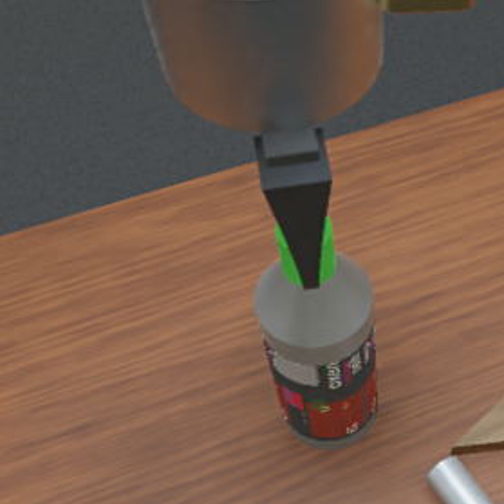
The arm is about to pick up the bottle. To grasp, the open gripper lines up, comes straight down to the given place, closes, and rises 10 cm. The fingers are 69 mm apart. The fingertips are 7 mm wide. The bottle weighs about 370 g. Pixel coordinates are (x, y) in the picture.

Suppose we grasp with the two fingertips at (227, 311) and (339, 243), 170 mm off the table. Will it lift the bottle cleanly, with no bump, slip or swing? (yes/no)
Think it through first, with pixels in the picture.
Way in: clear.
The fingers overlap it by 25 mm from their tips.
Width at the pads: 29 mm
Once gripped, the pads press on it head-on.
Weight: about 370 g
Center of mass: (321, 348), 1 mm horizontally from the middle of where it's gripped
The pads can hold that.
Answer: yes
